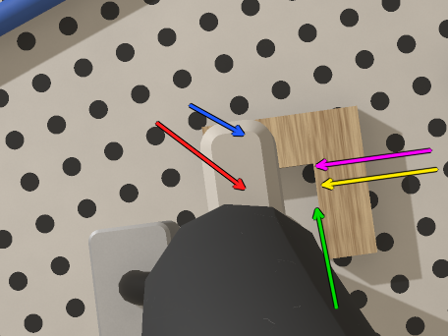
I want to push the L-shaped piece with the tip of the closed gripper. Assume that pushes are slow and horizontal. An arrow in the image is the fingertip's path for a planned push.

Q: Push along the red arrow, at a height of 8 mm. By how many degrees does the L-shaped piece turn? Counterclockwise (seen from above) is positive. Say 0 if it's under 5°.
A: 12

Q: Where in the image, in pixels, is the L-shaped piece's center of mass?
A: (306, 167)
